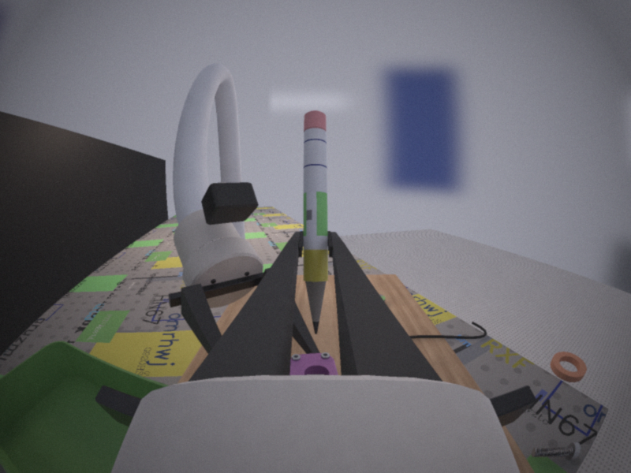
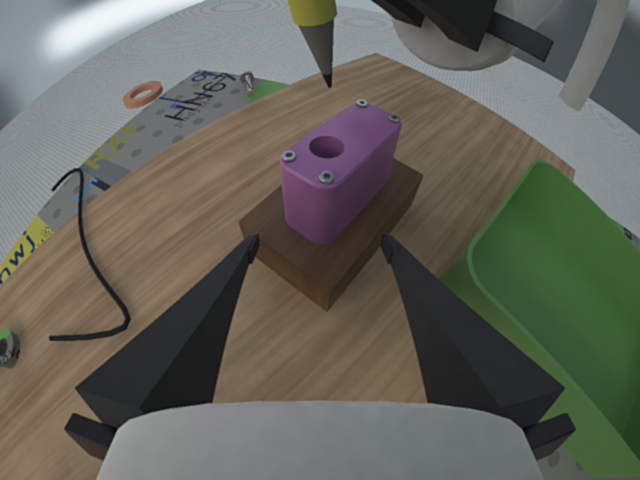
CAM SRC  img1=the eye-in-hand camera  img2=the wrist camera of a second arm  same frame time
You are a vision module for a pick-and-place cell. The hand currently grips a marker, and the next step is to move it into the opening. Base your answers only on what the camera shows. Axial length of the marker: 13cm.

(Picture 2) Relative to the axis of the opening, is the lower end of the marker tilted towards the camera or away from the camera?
away
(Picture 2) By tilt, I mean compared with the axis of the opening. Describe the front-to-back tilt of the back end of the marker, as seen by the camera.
Leaning toward the camera
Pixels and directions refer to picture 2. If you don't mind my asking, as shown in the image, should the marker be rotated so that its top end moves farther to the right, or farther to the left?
Its top end should move 11° farther to the right.
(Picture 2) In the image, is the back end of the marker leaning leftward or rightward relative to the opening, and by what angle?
Leftward, 11°
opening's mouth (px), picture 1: (316, 373)
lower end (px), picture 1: (315, 333)
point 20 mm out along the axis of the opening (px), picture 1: (316, 348)
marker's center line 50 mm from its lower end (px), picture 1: (315, 245)
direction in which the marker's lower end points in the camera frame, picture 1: [0.00, 1.00, -0.07]
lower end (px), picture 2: (329, 86)
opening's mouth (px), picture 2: (326, 146)
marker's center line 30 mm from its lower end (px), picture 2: (314, 17)
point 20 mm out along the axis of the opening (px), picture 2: (329, 108)
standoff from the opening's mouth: 30.0 mm
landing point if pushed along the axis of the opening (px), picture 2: (326, 147)
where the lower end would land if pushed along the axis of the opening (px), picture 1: (315, 372)
